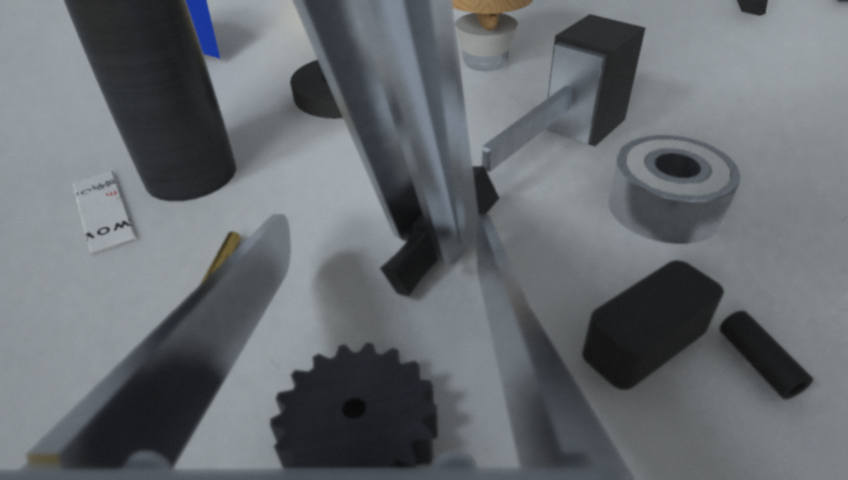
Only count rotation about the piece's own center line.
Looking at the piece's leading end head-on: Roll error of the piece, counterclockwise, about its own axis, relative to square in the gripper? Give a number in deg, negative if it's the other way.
-28
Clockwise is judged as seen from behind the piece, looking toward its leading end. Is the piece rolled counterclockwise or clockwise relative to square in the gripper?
counterclockwise
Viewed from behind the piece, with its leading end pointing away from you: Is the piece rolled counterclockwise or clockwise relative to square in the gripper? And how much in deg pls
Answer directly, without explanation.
counterclockwise, 28°
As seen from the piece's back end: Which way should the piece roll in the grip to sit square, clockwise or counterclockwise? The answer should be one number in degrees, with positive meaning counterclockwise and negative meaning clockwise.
-28
